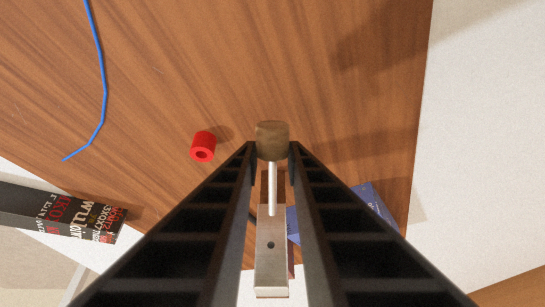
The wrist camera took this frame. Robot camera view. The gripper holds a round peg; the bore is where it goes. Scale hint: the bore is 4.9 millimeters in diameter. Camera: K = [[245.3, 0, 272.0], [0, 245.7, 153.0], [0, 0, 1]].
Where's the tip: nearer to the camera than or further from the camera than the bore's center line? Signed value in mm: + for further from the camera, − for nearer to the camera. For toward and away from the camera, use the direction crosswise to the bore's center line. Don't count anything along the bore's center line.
4.0

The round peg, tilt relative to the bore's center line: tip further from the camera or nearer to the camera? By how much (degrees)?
25 degrees nearer

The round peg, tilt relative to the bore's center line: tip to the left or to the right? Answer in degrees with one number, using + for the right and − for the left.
-5

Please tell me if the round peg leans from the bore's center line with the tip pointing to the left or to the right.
Left
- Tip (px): (272, 213)
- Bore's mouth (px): (270, 244)
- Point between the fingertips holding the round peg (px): (272, 152)
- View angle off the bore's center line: 21 degrees
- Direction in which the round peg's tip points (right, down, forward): [0.00, 0.92, 0.40]
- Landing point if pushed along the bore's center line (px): (274, 238)
